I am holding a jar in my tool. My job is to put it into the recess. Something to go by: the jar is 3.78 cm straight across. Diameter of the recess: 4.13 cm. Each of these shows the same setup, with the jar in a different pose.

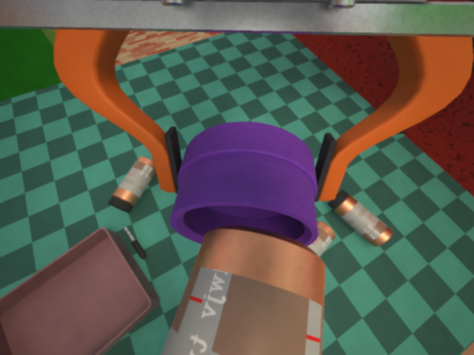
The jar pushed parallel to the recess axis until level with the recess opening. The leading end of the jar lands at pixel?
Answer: (262, 235)

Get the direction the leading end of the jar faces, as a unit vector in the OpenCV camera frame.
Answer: [0.27, -0.81, 0.52]

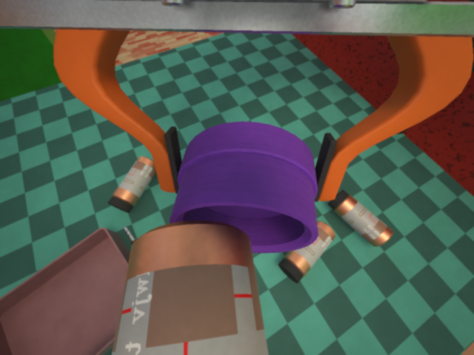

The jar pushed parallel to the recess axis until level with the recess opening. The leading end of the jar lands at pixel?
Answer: (196, 230)

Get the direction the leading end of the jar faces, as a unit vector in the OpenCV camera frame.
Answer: [-0.12, -0.80, 0.58]
